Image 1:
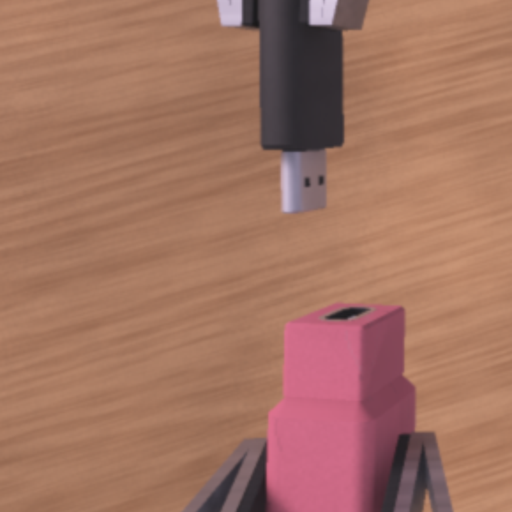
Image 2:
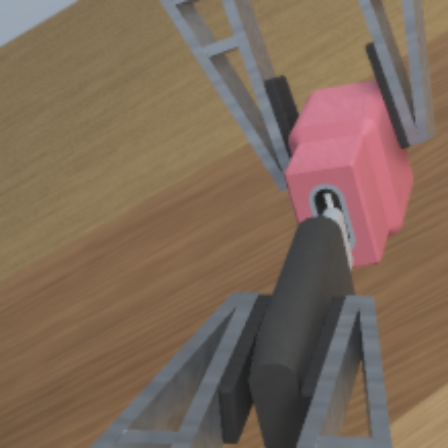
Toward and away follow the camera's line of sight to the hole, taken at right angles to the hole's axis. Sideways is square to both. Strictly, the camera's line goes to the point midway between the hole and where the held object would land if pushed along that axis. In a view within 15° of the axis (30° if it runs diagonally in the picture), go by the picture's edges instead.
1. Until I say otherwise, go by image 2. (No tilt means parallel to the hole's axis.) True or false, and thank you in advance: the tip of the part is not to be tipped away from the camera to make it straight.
True
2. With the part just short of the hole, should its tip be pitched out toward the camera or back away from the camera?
Out toward the camera
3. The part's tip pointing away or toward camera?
away
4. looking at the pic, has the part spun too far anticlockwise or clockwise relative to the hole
clockwise
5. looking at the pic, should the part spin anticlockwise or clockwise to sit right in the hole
anticlockwise
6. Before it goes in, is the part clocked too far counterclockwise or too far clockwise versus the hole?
clockwise
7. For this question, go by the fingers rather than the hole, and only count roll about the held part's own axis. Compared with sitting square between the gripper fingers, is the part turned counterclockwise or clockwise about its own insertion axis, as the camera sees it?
Counterclockwise
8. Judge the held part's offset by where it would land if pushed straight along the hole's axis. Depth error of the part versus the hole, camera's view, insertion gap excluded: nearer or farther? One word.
nearer
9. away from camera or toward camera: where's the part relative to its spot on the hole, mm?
toward camera, 5.4 mm
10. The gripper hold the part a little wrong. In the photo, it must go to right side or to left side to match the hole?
Left side
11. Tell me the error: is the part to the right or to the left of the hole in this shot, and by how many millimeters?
To the right, 1.4 millimeters
